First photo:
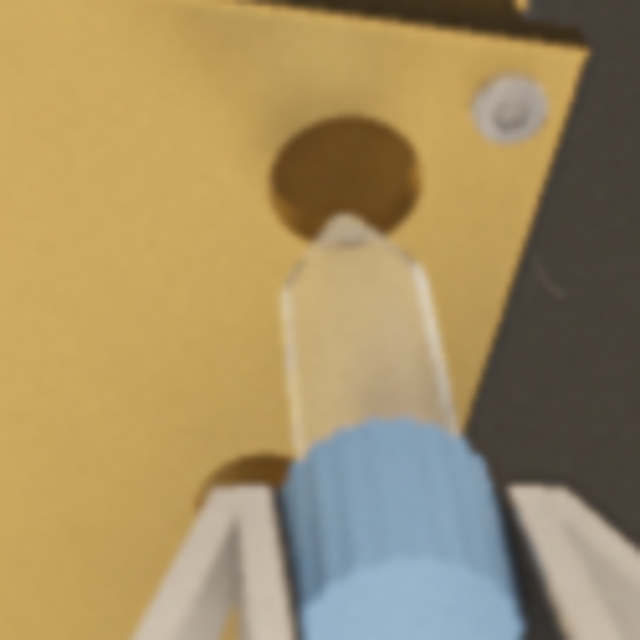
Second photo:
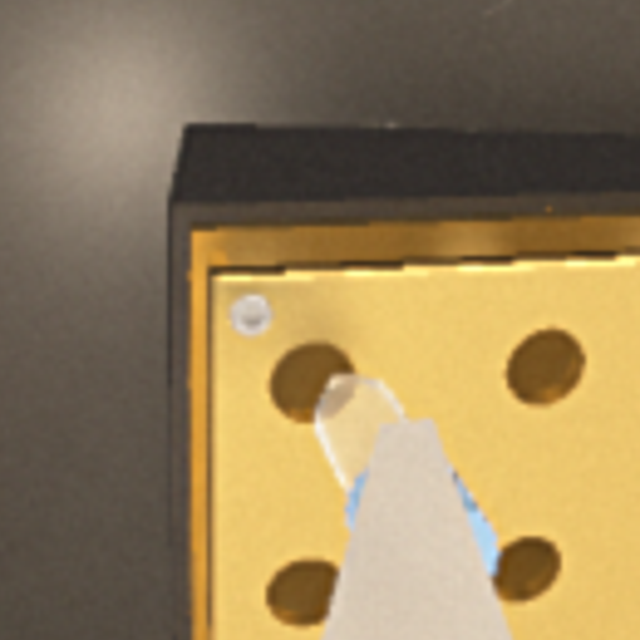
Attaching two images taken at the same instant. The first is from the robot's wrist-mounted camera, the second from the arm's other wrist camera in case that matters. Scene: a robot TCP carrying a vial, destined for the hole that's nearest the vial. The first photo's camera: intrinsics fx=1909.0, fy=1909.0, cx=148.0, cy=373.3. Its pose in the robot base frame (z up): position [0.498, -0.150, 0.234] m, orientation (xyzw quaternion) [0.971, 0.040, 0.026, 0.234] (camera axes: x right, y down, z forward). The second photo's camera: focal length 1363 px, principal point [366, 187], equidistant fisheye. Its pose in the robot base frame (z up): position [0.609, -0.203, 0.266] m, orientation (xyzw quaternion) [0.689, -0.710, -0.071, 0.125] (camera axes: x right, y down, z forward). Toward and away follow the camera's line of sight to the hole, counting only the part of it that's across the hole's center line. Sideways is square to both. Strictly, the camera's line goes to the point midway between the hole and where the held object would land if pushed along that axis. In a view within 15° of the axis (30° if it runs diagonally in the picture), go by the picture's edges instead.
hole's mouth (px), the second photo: [313, 383]
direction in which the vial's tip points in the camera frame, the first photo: [0.00, -0.60, 0.80]
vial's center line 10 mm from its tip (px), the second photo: [354, 413]
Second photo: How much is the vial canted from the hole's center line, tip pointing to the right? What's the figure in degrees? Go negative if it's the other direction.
0
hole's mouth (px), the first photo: [345, 183]
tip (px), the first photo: [343, 230]
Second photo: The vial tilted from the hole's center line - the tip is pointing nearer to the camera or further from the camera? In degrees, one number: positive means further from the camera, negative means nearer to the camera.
0
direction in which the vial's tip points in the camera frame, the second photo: [-0.24, -0.28, 0.93]
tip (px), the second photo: [338, 384]
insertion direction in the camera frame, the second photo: [-0.25, -0.27, 0.93]
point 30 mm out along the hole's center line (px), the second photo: [362, 477]
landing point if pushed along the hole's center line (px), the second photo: [335, 379]
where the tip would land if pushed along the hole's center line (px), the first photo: [341, 217]
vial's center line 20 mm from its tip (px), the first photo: [365, 368]
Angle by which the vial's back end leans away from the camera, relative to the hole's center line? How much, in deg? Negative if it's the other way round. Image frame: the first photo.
0
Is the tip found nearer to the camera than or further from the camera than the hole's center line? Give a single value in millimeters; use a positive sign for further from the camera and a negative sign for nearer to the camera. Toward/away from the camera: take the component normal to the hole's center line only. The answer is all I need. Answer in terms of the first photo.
3.3
